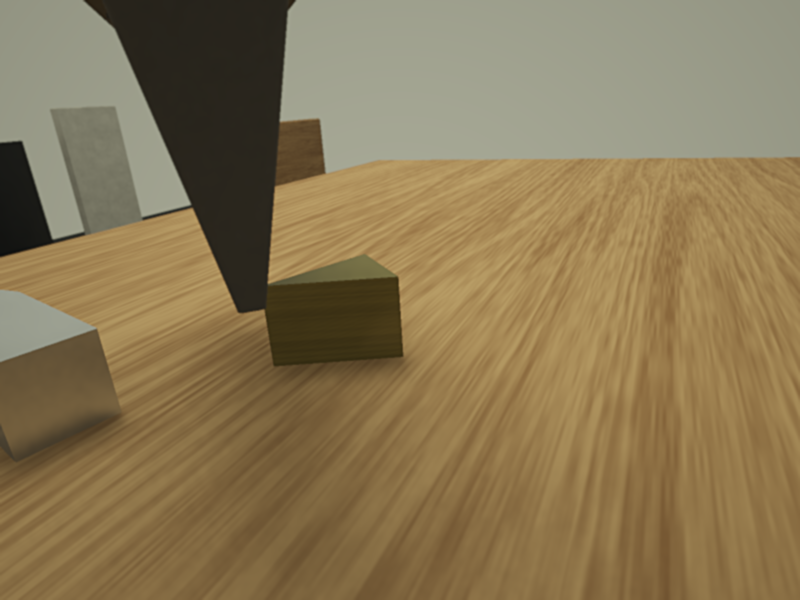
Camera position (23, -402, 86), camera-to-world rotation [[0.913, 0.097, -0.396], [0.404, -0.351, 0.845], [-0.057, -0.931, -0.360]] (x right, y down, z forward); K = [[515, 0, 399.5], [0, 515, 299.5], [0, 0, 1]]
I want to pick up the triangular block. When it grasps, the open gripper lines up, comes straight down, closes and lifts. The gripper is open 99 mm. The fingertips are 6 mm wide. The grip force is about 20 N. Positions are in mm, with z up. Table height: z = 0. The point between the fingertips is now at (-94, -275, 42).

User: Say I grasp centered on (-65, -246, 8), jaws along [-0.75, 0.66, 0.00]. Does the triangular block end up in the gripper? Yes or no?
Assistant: Yes
